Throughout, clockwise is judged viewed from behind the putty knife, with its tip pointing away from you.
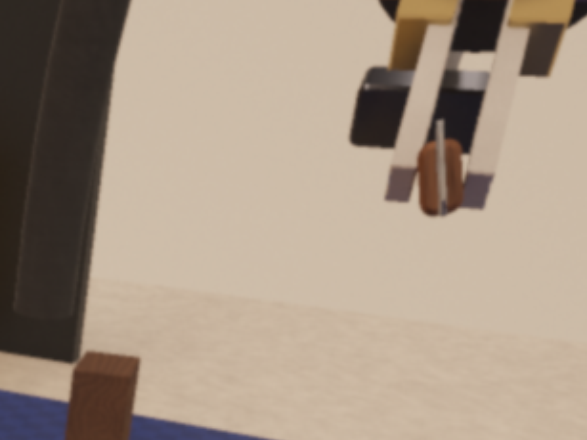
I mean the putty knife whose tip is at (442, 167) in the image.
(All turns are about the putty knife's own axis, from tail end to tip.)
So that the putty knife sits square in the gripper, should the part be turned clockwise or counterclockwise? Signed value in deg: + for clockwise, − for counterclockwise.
-16.1

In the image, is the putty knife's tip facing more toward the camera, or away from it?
Toward
